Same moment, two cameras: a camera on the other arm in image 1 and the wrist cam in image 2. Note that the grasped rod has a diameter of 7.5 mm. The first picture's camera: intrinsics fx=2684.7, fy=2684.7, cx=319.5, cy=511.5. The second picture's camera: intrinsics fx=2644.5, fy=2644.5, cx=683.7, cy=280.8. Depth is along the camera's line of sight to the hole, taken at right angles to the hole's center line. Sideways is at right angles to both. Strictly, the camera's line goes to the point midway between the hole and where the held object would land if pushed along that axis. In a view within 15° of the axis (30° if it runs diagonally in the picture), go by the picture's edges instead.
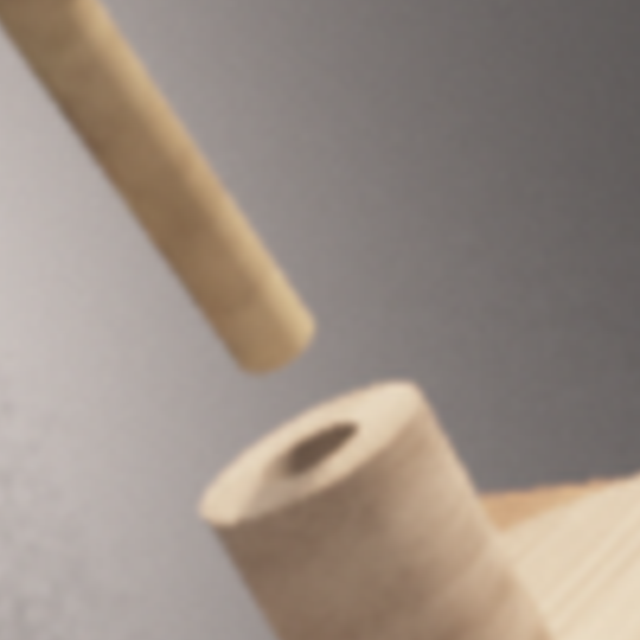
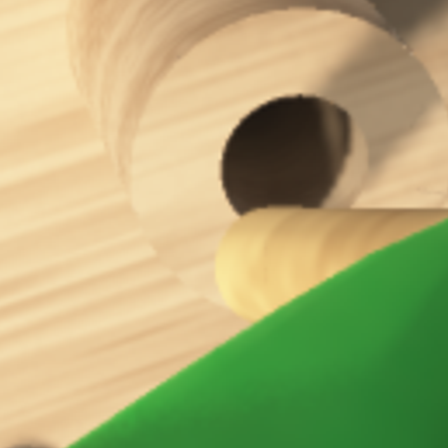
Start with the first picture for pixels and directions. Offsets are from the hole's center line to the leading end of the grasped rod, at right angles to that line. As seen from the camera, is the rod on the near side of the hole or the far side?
far
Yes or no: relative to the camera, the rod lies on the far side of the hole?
Yes
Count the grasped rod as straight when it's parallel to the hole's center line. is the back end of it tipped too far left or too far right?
left
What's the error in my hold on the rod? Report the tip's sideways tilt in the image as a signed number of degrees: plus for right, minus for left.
4°
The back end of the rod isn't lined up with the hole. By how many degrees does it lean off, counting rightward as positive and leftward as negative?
-4°
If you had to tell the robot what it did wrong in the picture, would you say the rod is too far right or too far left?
I'd say it's too far right.
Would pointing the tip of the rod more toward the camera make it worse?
No
